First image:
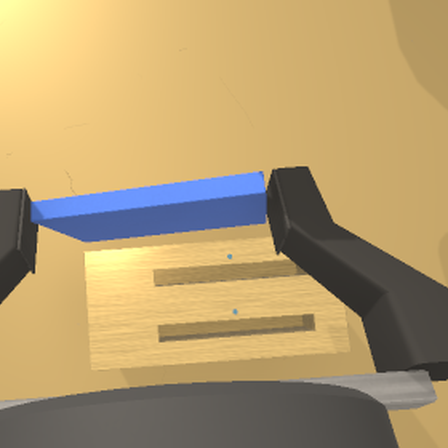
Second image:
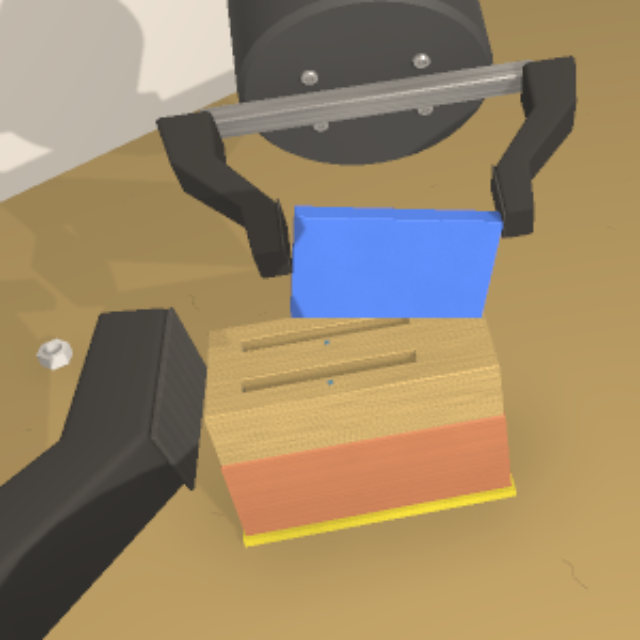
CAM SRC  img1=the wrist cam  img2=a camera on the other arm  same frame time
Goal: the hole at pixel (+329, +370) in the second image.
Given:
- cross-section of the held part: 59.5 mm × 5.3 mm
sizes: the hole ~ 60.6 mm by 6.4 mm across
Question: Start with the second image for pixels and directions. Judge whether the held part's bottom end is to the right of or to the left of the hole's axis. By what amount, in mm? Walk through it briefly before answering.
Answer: Leading end at [387, 312], hole at [329, 370]
Gap along the axis ≈ 34.6 mm
Pushed straight in, it lands at [401, 392]
Its miss has a component of 66.4 px to the right
Scale that way ≈ 2.95 px/mm
Offset = 66.4 / 2.95 = 22.5 mm
Answer: right, 22.5 mm

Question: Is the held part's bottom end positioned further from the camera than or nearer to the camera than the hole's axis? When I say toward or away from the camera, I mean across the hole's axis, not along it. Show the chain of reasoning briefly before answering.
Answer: Leading end at [387, 312], hole at [329, 370]
Gap along the axis ≈ 34.6 mm
Pushed straight in, it lands at [401, 392]
Its miss has a component of 36.2 px nearer to the camera
Scale that way ≈ 1.97 px/mm
Offset = 36.2 / 1.97 = 18.4 mm
Answer: nearer

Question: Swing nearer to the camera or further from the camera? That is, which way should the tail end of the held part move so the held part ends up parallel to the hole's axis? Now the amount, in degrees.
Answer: further, 7°

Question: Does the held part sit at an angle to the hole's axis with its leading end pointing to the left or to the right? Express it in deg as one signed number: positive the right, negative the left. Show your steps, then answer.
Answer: Leading end at [387, 312]
30 mm back along its center line: [397, 238]
If it were straight, that would be at [373, 233]
The difference has a component of 22.5 px to the right
At about 3.43 px/mm, that's 22.5 / 3.43 = 6.6 mm
Its tail end leans asin(6.6 / 30) = 13° that way, so its leading end points to the left
Answer: -13
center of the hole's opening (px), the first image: [231, 272]
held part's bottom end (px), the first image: [171, 225]
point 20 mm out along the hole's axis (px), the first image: [240, 272]
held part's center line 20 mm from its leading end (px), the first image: [157, 213]
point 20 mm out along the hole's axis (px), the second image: [318, 326]
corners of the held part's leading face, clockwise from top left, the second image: [290, 306], [478, 307], [481, 318], [290, 318]
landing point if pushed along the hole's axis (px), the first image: [168, 233]

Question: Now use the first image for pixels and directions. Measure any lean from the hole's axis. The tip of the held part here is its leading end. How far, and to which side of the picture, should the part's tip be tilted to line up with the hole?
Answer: 13° to the left

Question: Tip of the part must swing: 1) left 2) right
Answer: 1

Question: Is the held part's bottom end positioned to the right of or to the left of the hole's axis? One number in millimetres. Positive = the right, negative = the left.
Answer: -24.7

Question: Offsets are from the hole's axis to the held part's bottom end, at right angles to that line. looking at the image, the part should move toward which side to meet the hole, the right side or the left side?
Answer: the right side
